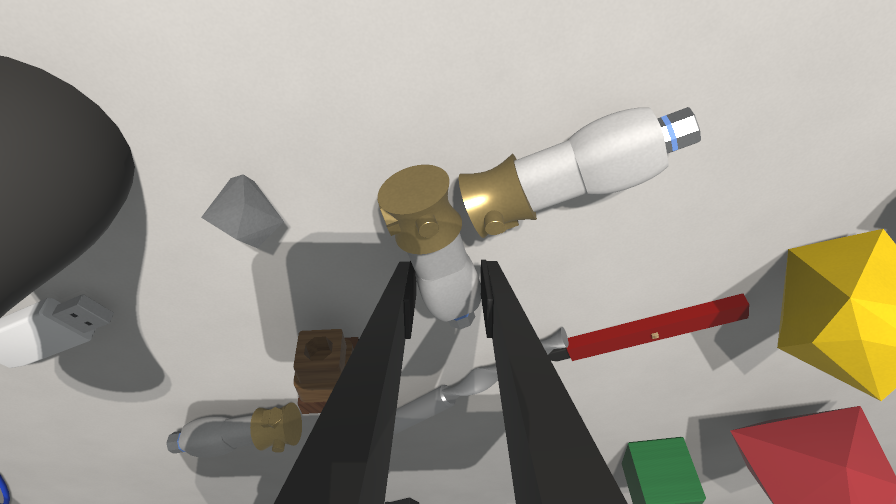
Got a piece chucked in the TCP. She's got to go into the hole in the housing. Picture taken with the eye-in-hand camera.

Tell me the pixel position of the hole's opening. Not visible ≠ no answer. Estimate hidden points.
[318, 348]
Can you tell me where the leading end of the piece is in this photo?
[461, 317]
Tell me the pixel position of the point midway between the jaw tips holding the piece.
[448, 276]
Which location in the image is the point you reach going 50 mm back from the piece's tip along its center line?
[421, 209]
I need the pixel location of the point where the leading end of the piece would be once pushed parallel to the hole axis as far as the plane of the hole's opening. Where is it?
[461, 331]
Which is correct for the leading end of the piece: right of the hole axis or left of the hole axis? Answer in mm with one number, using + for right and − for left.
47.8
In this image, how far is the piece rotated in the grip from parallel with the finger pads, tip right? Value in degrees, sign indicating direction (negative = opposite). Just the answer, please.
13.0
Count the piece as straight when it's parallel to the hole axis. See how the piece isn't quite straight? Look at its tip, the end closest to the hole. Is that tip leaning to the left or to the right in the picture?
Right
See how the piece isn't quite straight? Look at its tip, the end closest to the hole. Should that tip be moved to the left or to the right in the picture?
Left
